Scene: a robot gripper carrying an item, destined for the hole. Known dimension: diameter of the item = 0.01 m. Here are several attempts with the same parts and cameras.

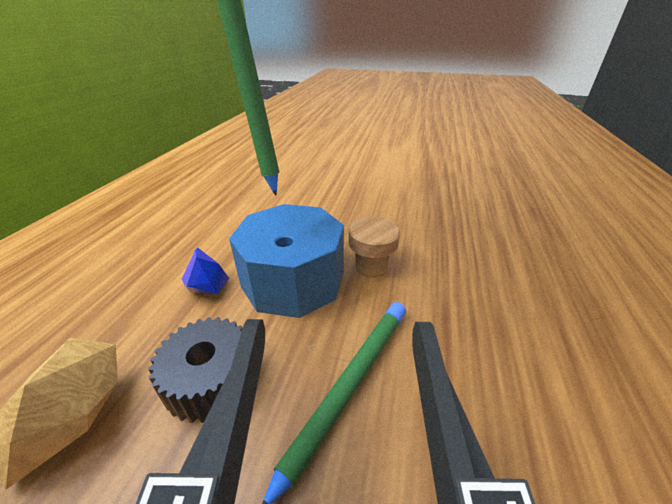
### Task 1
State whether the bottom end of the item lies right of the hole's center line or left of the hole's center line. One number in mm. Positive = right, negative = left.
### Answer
-1.6
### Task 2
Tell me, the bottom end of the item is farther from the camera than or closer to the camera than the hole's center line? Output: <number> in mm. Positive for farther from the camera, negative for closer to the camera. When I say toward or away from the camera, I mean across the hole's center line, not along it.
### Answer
8.7
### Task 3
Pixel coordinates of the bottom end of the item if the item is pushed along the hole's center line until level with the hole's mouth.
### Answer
[280, 233]
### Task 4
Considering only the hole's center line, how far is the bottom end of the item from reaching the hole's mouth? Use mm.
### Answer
25.7 mm

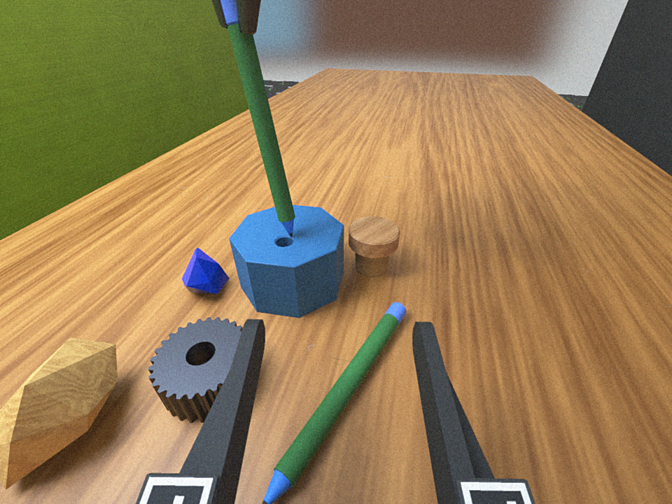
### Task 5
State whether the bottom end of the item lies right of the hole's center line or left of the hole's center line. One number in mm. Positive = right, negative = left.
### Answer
4.5
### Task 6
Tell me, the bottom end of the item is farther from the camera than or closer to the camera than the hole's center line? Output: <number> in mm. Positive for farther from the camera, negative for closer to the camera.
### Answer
3.1
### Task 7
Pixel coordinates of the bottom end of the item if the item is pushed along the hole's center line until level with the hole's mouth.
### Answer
[291, 237]
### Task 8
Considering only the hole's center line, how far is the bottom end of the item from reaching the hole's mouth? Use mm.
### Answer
0.2 mm

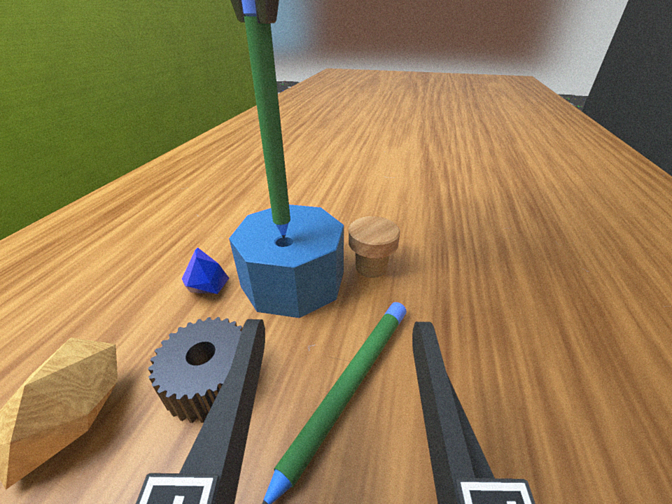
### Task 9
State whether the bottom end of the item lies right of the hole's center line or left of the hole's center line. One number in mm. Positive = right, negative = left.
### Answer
0.0
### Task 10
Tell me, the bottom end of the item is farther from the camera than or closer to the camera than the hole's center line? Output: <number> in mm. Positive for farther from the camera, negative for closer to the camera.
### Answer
0.0
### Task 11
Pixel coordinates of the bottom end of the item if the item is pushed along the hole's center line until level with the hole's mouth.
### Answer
[284, 240]
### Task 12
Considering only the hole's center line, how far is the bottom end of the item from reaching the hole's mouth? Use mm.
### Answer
1.9 mm
